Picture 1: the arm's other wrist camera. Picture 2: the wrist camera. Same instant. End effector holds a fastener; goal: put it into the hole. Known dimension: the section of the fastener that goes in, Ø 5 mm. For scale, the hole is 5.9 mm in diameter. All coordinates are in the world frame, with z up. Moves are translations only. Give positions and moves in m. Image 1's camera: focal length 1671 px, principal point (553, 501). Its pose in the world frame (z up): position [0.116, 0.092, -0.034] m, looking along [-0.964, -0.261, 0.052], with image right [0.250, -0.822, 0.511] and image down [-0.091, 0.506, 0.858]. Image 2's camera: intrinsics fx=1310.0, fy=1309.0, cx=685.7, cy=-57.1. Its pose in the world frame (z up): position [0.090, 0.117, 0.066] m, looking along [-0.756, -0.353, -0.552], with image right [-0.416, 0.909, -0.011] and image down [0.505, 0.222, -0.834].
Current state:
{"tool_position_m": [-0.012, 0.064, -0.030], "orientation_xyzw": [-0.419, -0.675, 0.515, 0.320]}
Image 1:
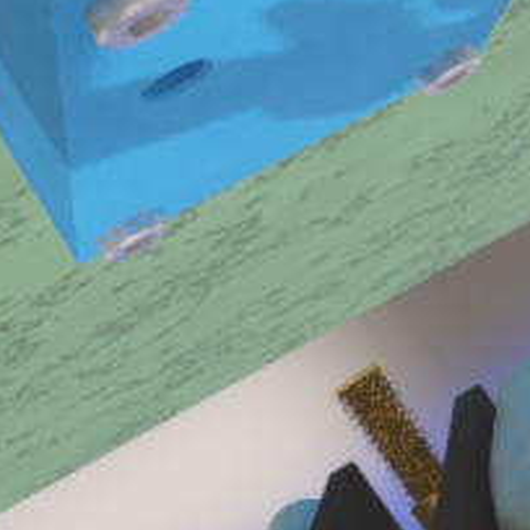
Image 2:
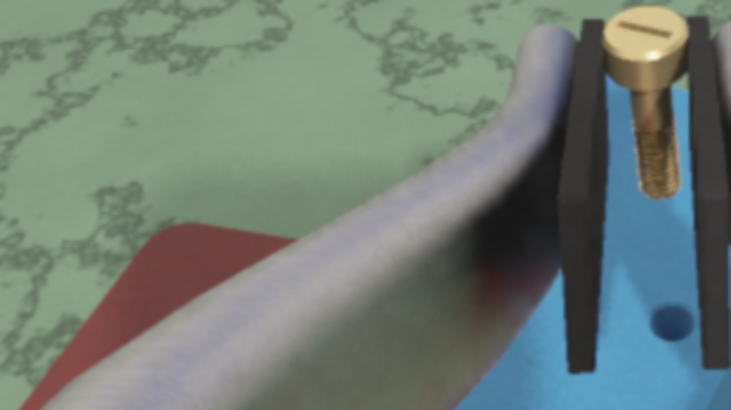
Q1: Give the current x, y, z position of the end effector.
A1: [-0.012, 0.064, -0.030]
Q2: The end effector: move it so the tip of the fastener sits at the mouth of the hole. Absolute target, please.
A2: [-0.015, 0.064, -0.057]
